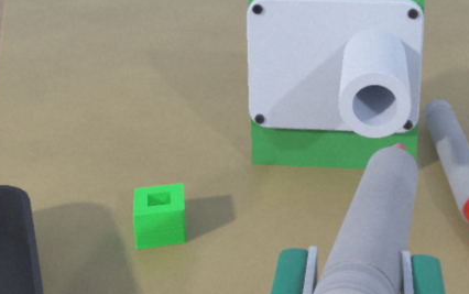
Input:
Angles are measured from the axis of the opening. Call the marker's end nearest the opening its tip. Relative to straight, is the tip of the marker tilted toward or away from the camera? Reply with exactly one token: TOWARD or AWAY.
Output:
AWAY
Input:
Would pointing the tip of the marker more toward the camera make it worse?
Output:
No
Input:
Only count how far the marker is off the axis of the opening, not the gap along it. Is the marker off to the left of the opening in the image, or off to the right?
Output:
It's off to the right.
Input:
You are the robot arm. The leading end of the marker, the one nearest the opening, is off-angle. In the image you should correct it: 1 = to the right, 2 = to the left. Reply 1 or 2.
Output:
2
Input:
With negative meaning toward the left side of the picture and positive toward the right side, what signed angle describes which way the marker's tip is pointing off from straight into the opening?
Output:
+6°
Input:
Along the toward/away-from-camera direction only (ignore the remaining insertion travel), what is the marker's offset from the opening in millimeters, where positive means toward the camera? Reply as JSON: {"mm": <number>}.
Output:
{"mm": -4.1}
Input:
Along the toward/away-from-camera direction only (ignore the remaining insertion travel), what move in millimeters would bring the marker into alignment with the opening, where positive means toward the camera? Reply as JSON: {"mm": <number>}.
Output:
{"mm": 4.1}
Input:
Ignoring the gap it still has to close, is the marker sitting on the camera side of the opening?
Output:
No
